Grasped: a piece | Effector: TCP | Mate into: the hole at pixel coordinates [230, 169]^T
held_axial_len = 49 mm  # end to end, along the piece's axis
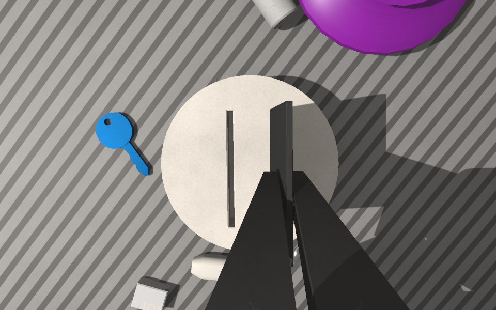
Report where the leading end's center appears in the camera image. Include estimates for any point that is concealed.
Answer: (272, 170)
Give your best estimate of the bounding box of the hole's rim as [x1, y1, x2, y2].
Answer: [227, 110, 234, 227]
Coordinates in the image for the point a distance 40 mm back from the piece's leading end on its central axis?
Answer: (285, 182)
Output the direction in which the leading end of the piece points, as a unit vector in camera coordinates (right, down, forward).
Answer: [-0.06, -0.07, 1.00]
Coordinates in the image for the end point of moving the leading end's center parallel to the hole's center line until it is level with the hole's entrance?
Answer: (271, 168)
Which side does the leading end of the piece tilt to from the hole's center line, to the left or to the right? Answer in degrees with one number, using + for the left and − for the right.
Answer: 3
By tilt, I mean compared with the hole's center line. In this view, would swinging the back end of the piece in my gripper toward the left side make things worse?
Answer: No
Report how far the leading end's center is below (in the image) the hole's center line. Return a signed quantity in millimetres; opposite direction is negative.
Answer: -0.7
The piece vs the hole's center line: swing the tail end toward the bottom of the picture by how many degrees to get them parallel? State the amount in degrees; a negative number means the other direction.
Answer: 1
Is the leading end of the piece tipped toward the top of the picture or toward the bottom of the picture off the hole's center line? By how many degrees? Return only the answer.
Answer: down, 1 deg
